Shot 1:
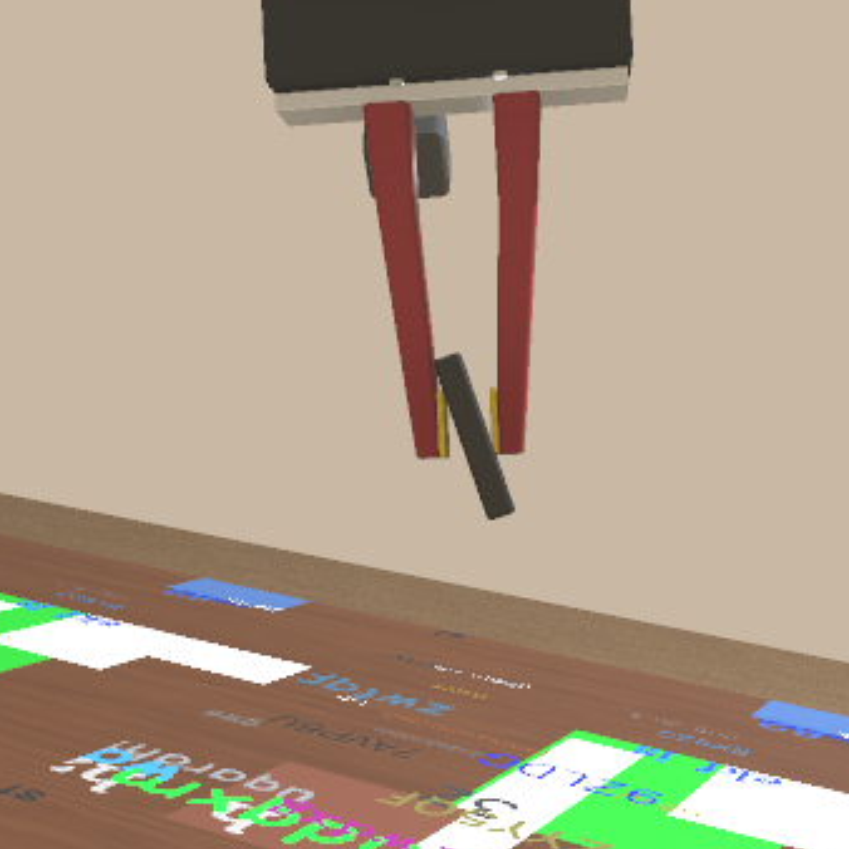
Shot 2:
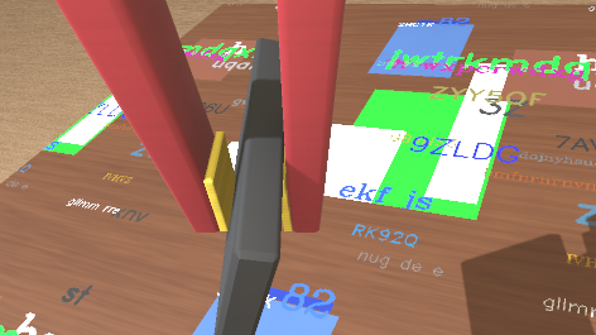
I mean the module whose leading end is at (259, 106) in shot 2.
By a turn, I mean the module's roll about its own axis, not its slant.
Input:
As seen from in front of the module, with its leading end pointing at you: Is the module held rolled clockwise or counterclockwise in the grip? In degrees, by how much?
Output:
counterclockwise, 16°
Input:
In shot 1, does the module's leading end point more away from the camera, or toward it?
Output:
toward
